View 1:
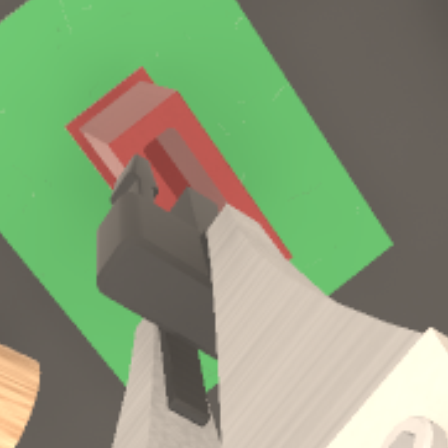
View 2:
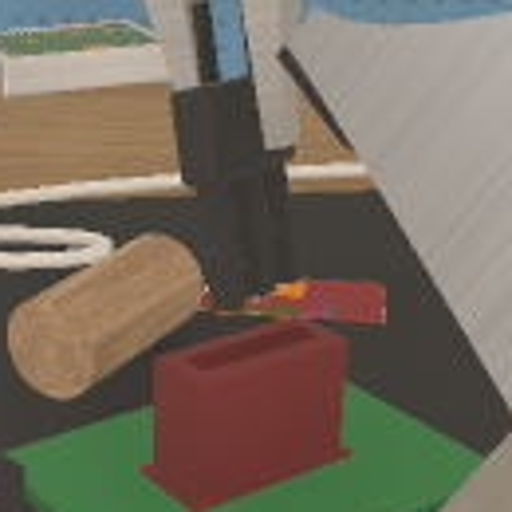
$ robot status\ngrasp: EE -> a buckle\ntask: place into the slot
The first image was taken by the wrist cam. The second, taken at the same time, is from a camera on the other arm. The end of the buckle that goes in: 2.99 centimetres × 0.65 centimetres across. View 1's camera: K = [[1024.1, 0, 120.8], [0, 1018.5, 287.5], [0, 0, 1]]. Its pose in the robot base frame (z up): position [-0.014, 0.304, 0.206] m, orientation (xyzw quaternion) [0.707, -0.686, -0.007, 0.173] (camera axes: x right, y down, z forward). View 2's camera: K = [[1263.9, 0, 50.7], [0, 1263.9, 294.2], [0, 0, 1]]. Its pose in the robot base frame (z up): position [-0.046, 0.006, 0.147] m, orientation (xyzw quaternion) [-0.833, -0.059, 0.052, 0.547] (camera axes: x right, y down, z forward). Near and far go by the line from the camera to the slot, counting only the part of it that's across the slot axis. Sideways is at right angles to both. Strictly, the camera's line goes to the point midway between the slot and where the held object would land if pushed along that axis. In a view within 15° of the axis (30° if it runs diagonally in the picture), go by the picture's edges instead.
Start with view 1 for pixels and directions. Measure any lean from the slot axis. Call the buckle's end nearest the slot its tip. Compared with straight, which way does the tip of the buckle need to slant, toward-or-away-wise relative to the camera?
Toward the camera
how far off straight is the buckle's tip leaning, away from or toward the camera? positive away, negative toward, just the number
+5.5°
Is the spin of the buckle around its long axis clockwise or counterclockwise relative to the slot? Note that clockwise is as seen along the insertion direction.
Counterclockwise
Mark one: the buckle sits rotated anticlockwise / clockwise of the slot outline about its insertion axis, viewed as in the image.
anticlockwise
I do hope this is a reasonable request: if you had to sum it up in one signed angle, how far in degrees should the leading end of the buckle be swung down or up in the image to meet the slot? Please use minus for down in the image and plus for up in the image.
-14.2°
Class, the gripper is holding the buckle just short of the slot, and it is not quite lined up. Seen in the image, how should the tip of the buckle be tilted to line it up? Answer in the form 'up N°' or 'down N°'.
down 14.2°
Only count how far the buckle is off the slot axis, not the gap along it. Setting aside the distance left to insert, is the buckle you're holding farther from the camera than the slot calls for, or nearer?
Nearer
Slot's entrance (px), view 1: (204, 203)
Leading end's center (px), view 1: (191, 208)
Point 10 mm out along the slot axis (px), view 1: (222, 213)
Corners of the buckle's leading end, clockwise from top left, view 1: (135, 152), (265, 233), (243, 262), (114, 183)
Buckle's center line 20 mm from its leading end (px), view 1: (201, 253)
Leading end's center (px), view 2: (257, 294)
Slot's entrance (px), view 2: (252, 347)
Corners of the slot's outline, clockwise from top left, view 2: (183, 358), (297, 324), (319, 336), (204, 371)
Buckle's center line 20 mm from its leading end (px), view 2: (245, 200)
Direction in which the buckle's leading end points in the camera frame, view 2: [0.16, 0.97, 0.18]
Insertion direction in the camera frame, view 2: [0.02, 0.92, 0.40]
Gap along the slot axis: 9.6 mm
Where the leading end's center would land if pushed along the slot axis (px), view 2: (255, 336)
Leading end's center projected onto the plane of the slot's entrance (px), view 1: (175, 199)
